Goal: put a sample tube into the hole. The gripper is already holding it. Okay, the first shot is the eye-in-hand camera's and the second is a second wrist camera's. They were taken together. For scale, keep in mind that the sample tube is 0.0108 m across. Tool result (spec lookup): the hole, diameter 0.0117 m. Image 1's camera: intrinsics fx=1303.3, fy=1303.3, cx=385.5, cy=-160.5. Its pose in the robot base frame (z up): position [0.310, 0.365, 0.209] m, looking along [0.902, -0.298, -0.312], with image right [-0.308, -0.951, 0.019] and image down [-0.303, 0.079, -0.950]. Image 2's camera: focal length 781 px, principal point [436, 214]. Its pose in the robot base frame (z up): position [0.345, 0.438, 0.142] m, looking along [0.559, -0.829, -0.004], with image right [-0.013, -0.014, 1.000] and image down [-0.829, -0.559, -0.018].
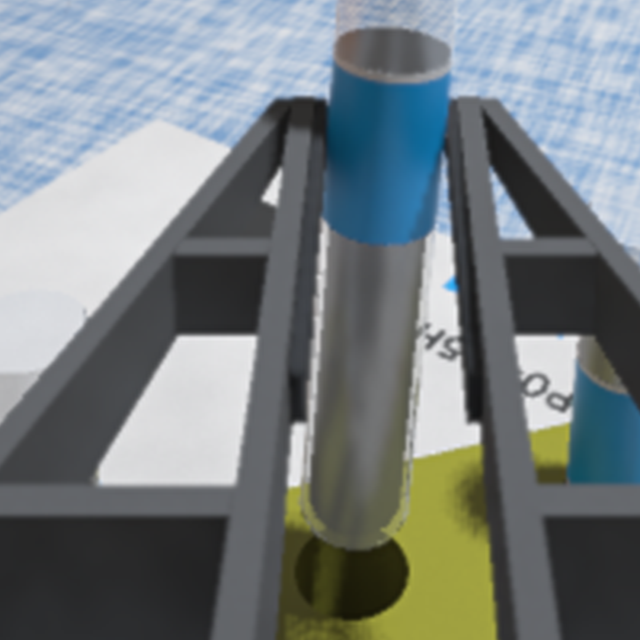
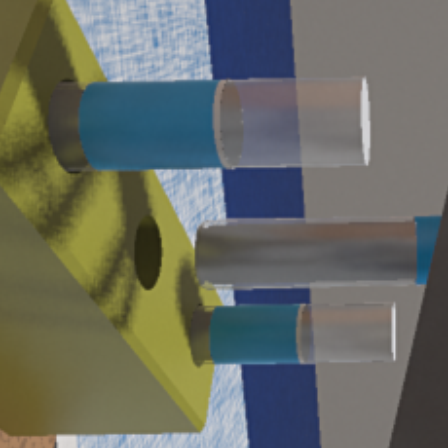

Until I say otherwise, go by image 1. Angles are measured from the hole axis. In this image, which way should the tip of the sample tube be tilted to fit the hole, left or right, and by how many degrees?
Right, 3.5 degrees
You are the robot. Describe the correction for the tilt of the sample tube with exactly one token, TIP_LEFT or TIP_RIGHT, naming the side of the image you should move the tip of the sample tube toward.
TIP_RIGHT
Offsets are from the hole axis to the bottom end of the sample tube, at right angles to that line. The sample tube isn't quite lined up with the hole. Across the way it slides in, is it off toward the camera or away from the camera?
toward
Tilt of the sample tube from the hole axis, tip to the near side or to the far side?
near side
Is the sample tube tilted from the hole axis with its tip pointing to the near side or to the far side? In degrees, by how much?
near side, 4.3°
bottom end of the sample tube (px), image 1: [353, 511]
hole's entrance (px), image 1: [352, 570]
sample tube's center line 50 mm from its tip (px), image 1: [393, 44]
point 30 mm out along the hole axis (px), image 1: [355, 325]
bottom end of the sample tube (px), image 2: [201, 254]
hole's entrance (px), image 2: [148, 252]
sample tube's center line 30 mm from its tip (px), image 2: [395, 250]
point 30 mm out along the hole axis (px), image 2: [342, 249]
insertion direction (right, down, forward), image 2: [-1.00, 0.02, 0.00]
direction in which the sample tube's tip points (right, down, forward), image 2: [-1.00, 0.02, -0.09]
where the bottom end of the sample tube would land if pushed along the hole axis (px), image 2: [147, 255]
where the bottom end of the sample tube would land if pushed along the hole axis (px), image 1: [352, 576]
